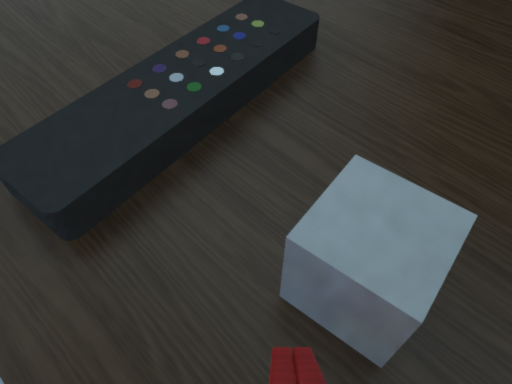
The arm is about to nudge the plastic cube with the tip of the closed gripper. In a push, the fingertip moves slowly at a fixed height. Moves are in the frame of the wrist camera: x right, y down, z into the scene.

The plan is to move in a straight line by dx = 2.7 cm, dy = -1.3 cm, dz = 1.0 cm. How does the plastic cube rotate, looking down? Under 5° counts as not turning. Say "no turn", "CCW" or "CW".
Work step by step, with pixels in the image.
The push goes from [291, 375] to [374, 317].
In the image, it goes mostly right.
The center of mass is at [368, 259]. Projected to the push's height, it's at [365, 267].
The push's line passes below the center of mass.
Pushing right, below the center of mass, turns it counterclockwise.
Answer: CCW
